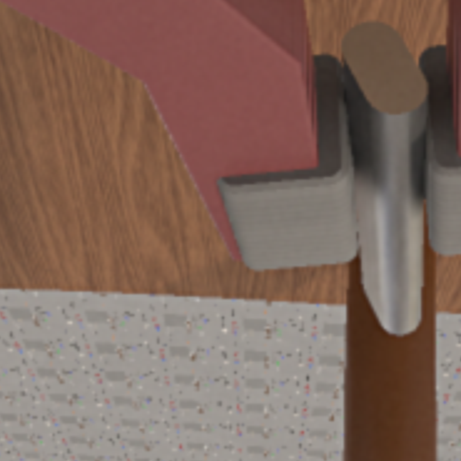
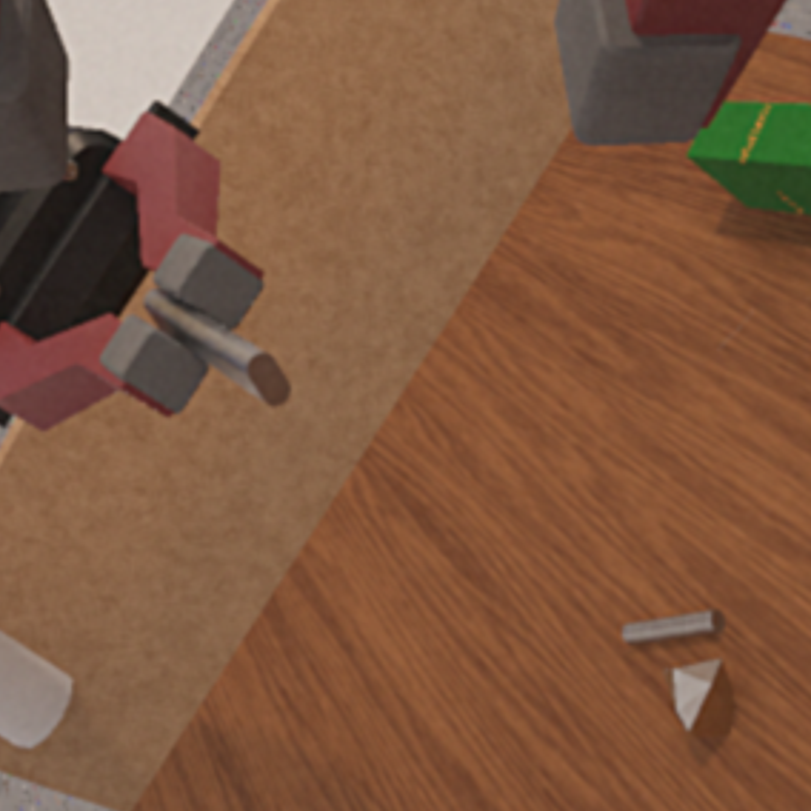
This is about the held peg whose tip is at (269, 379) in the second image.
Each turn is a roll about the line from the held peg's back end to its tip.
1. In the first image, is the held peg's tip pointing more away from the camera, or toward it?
away
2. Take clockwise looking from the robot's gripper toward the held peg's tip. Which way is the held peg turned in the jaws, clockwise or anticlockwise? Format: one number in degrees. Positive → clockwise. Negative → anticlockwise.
-21
